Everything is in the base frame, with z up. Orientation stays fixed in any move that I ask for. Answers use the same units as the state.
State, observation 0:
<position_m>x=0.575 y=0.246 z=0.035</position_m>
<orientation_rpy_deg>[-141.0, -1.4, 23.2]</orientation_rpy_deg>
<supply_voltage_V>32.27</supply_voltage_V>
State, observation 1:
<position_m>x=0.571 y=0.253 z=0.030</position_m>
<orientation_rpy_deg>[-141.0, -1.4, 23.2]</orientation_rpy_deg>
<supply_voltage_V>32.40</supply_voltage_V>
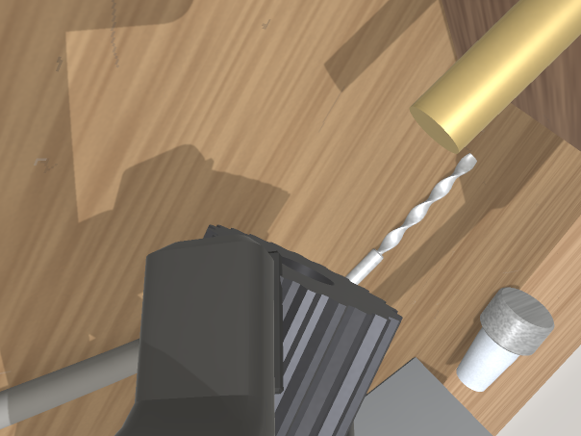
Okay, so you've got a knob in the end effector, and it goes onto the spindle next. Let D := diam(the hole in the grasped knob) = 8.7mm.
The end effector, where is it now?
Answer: x=0.571 y=0.253 z=0.030
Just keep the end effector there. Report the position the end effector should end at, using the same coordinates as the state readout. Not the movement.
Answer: x=0.571 y=0.253 z=0.030
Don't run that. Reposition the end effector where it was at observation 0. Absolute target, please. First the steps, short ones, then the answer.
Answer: Now at x=0.571 y=0.253 z=0.030
Move by x=0.004 y=-0.007 z=0.005
x: 0.571 + 0.004 = 0.575
y: 0.253 - 0.007 = 0.246
z: 0.030 + 0.005 = 0.035
Final answer: x=0.575 y=0.246 z=0.035
